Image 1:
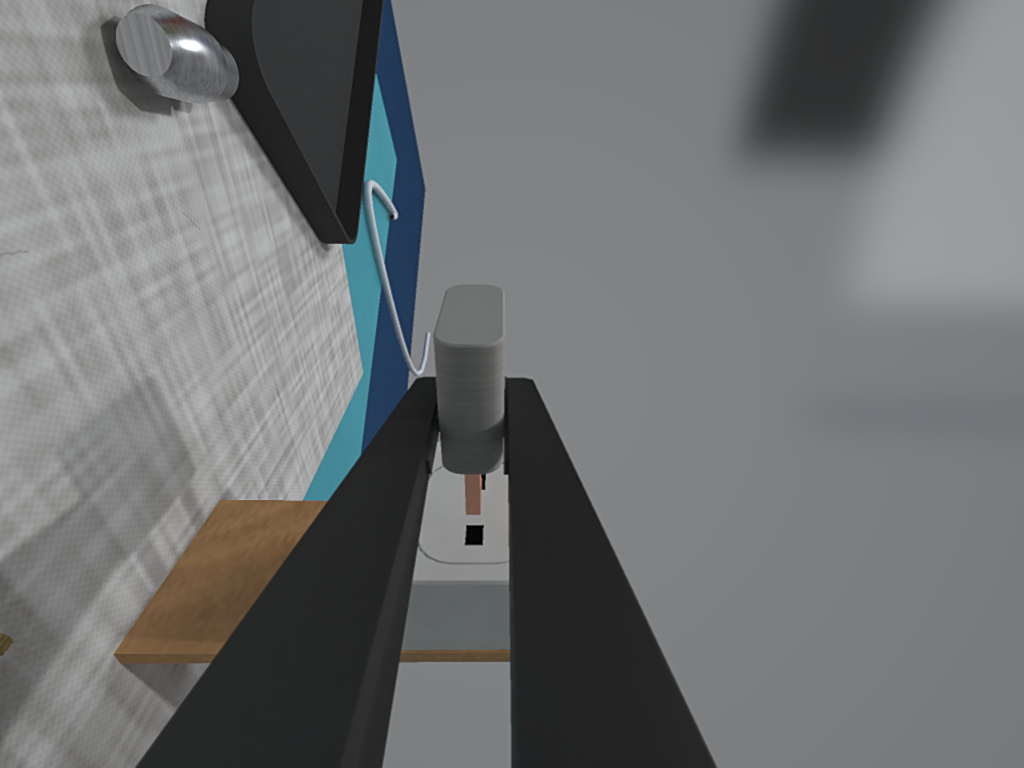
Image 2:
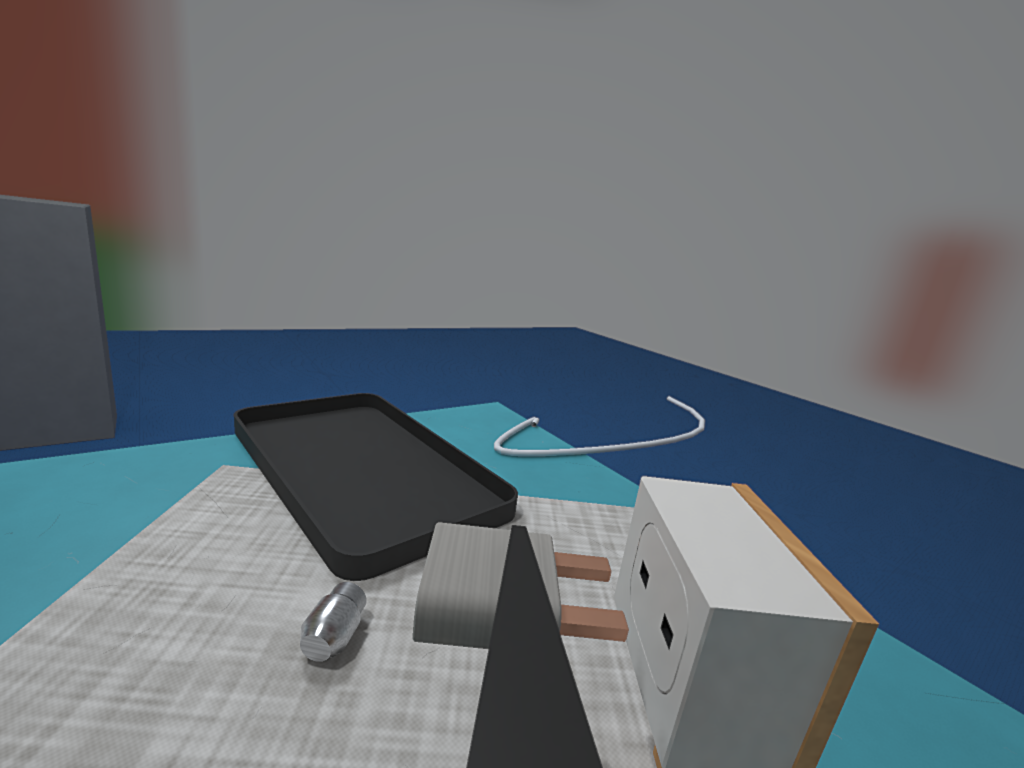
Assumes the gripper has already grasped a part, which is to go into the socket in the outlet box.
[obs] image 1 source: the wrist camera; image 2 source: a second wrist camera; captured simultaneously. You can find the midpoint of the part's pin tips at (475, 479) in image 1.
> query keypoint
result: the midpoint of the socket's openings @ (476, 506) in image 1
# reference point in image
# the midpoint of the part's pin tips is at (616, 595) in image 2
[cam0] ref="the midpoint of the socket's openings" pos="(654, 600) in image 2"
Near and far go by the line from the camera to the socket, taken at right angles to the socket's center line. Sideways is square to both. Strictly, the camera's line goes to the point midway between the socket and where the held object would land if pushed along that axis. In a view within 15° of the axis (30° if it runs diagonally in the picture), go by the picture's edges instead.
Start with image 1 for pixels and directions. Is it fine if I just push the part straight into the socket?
Yes. It's lined up and straight, so slide it straight in.

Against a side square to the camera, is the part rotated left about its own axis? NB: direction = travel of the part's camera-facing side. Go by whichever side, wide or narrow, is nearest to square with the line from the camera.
Yes
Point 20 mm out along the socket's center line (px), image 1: (475, 456)
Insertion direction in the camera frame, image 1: [-0.03, 0.85, 0.52]
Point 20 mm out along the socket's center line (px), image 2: (585, 593)
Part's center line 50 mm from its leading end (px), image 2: (440, 577)
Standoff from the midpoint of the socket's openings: 10.9 mm
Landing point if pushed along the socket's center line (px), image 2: (654, 599)
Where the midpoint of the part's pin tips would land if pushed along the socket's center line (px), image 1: (476, 506)
